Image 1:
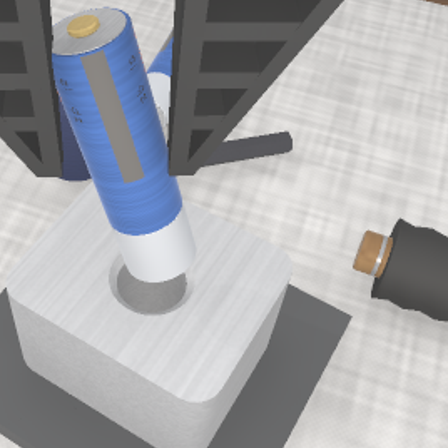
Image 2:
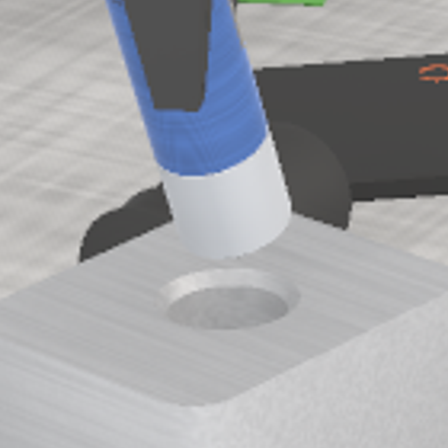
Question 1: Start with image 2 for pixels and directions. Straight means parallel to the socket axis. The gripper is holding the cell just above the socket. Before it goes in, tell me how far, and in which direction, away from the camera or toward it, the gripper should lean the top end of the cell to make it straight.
13.5 degrees, away from the camera

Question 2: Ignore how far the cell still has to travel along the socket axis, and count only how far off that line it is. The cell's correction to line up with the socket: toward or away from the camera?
Toward

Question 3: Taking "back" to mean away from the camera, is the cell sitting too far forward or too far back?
too far back

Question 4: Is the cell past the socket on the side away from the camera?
Yes

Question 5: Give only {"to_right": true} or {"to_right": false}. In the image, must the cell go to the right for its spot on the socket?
{"to_right": false}

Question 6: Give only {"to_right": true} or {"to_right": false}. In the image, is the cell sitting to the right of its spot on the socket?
{"to_right": true}

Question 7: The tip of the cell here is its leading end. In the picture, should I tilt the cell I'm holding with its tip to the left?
Yes

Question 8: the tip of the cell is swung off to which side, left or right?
right
